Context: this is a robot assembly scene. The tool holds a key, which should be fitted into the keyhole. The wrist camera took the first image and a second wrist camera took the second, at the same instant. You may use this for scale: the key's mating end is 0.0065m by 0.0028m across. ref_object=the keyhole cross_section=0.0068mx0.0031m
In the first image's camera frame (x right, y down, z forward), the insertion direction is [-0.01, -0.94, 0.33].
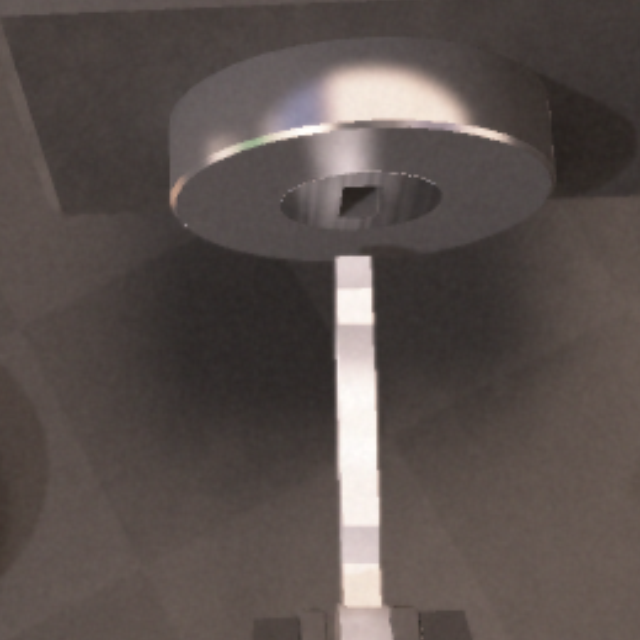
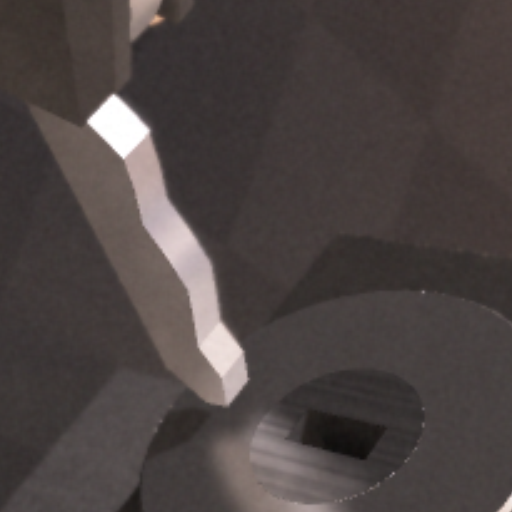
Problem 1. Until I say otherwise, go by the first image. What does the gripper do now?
Move the key 0.9 mm right and 9.0 mm towards the camera. Then push it straight in.
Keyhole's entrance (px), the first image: (360, 201)
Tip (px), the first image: (352, 259)
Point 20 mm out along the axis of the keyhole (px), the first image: (376, 456)
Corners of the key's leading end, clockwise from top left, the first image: (336, 256), (370, 256), (369, 263), (335, 263)
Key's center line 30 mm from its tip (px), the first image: (361, 632)
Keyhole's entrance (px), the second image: (335, 434)
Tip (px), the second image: (227, 391)
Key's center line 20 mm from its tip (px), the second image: (114, 169)
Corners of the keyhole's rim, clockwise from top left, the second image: (308, 408), (388, 428), (365, 460), (285, 440)
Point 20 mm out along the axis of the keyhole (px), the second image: (233, 213)
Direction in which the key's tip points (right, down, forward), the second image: [0.38, 0.74, 0.56]
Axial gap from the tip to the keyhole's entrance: 1.7 mm
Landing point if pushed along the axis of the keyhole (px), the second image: (235, 407)
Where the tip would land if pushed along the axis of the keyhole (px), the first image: (351, 240)
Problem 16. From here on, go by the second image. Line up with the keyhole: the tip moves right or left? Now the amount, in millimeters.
Right, 5.5 mm
